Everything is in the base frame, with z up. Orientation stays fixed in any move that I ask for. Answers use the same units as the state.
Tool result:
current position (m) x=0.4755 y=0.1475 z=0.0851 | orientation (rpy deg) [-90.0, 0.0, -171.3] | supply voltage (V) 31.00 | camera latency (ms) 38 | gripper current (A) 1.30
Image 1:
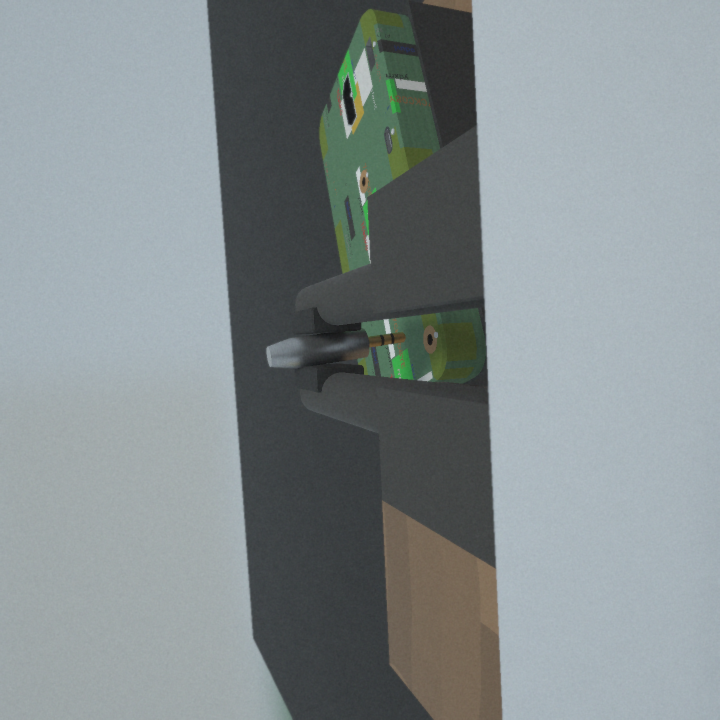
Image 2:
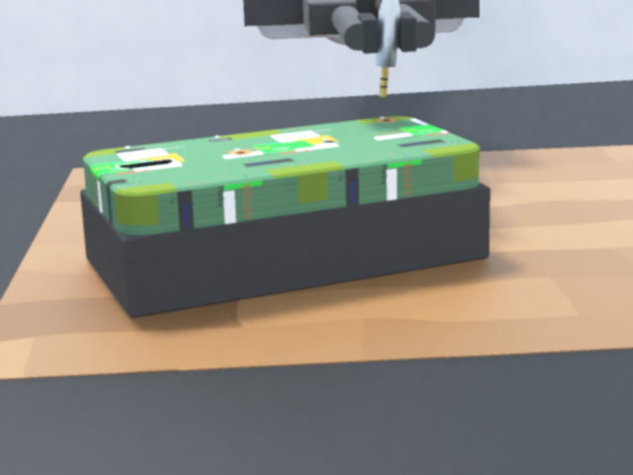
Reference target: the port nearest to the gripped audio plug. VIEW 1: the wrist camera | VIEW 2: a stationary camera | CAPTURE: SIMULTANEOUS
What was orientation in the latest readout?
[-90.0, 0.0, -171.3]
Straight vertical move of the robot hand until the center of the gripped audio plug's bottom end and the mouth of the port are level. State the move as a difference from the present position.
x=0.0000 y=0.0000 z=-0.0104
